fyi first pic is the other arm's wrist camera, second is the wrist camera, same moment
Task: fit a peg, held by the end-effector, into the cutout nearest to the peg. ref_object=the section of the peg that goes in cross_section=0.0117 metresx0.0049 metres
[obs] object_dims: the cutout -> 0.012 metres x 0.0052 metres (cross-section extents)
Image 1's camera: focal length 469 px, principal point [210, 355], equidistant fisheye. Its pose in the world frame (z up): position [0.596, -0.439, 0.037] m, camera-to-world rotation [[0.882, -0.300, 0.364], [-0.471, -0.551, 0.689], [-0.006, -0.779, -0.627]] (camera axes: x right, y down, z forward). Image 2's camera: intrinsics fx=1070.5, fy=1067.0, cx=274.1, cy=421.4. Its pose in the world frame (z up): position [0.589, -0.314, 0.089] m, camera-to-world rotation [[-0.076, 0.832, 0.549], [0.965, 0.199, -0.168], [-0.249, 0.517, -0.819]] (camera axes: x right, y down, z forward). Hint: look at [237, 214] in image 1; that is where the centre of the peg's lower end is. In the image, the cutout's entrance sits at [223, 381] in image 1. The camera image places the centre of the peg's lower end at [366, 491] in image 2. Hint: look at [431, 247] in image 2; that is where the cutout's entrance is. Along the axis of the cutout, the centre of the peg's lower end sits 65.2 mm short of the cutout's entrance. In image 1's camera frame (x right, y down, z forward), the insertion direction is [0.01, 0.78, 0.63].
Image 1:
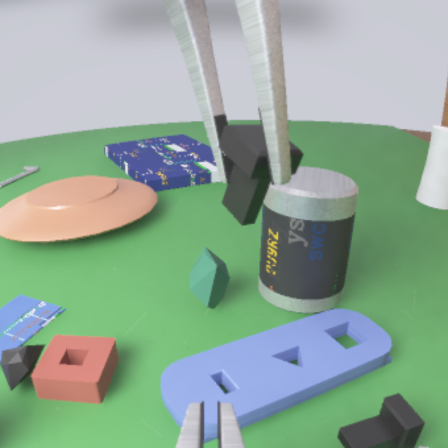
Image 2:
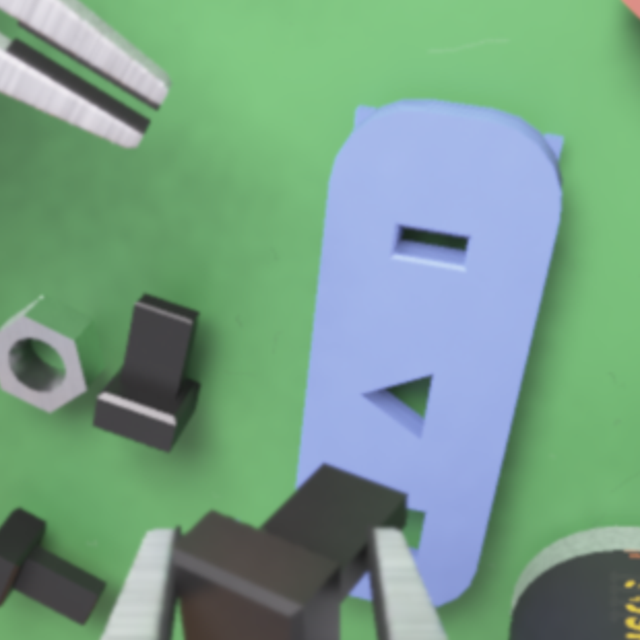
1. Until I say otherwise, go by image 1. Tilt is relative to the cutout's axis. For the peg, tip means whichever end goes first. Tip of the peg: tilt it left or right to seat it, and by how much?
Right by 15°
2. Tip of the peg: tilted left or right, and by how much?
Left by 15°
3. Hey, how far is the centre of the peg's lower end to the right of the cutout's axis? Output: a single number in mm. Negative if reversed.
3.5
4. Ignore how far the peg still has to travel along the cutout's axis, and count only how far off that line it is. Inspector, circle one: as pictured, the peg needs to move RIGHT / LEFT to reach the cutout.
Left
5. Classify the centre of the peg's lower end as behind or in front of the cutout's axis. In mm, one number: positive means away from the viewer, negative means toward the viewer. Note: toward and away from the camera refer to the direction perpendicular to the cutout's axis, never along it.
3.7
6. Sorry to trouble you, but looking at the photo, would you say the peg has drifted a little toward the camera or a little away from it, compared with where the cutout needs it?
away
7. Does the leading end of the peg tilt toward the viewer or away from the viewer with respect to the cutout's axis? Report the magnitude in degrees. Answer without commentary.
13° away
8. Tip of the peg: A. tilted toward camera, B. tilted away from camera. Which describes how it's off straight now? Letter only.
B
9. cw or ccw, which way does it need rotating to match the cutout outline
cw
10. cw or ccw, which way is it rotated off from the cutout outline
ccw
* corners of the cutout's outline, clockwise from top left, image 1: [210, 374], [222, 369], [237, 388], [225, 392]
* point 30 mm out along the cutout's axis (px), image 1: [224, 315]
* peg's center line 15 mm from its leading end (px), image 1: [251, 174]
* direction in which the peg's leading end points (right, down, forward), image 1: [-0.24, 0.59, 0.77]
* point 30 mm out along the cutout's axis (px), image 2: [404, 325]
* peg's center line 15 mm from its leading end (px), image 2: [299, 564]
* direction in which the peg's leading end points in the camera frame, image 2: [0.56, -0.51, 0.66]
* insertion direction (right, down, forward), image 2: [0.25, -0.52, 0.82]
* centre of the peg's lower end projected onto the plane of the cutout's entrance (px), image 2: [434, 275]
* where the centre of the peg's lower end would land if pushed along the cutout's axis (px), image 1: [233, 375]
